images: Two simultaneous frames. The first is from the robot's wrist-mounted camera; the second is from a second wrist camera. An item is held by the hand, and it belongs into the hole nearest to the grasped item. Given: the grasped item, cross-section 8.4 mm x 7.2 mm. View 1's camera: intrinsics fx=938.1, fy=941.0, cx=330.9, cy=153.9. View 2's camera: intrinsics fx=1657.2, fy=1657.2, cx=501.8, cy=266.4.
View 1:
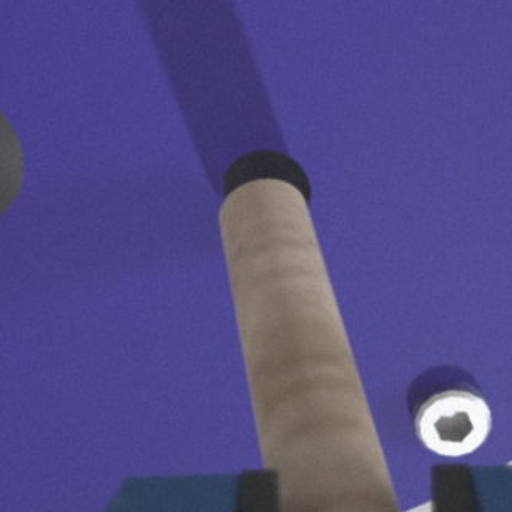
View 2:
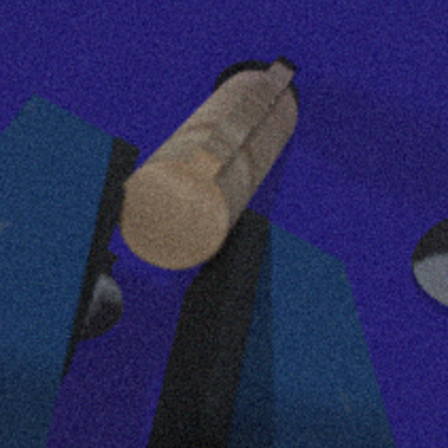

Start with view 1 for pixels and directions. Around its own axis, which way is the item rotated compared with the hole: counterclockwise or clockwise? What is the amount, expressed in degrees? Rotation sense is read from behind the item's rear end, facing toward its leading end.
Counterclockwise, 9°
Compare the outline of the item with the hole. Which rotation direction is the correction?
Clockwise
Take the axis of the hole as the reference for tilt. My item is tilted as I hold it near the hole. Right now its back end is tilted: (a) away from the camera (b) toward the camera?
a
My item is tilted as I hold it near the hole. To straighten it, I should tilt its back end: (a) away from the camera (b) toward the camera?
b
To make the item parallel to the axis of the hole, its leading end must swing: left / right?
Right
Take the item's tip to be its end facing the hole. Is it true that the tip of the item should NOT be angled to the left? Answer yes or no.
yes
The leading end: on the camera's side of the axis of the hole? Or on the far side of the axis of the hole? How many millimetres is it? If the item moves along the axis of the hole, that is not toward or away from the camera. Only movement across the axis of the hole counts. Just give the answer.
Far side, 0.7 mm
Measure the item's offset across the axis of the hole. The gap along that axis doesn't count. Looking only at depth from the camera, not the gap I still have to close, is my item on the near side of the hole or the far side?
It's on the far side.
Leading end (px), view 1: (262, 213)
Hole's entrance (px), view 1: (265, 192)
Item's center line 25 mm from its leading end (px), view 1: (324, 466)
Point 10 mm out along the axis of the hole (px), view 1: (257, 239)
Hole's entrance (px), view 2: (255, 98)
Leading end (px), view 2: (256, 111)
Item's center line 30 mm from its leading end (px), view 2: (195, 187)
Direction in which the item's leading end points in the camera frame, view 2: [0.00, -0.26, 0.96]
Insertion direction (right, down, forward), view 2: [0.00, -0.59, 0.81]
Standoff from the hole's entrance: 3.1 mm
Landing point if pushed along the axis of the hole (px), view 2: (260, 93)
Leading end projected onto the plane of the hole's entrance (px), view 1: (265, 200)
